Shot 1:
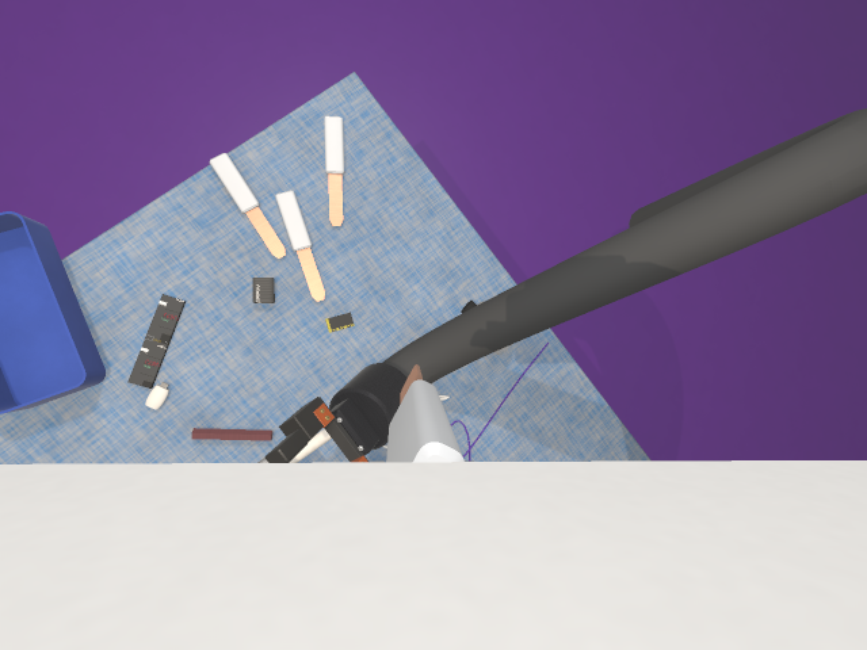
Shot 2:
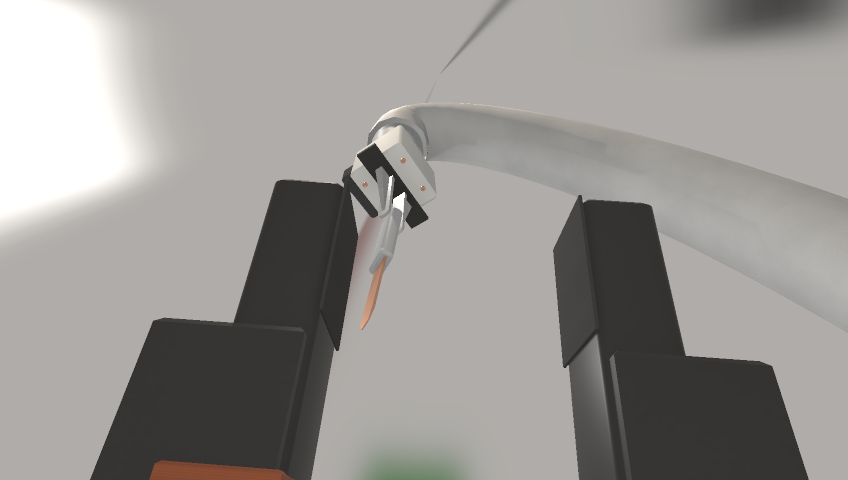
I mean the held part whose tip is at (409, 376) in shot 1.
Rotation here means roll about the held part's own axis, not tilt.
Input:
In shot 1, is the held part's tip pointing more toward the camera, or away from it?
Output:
Away
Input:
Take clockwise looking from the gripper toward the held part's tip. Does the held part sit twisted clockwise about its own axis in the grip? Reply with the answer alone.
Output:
Yes
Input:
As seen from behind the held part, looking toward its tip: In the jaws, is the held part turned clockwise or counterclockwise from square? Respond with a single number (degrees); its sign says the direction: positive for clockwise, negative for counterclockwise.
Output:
28
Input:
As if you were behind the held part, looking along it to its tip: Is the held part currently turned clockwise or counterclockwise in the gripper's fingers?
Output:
Clockwise
